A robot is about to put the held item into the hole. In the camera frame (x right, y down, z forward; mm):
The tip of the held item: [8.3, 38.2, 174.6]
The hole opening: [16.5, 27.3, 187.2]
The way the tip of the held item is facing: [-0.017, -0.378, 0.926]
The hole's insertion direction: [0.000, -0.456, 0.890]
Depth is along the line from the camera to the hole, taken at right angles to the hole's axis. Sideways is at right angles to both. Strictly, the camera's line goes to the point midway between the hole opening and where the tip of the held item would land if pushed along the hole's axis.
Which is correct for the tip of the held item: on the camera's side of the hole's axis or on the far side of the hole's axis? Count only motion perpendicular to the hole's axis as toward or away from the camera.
far side

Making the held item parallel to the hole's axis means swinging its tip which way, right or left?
right

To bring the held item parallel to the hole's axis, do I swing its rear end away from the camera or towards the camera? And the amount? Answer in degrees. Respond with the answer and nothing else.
away, 4.8°

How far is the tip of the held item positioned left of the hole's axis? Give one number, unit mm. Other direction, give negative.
8.6
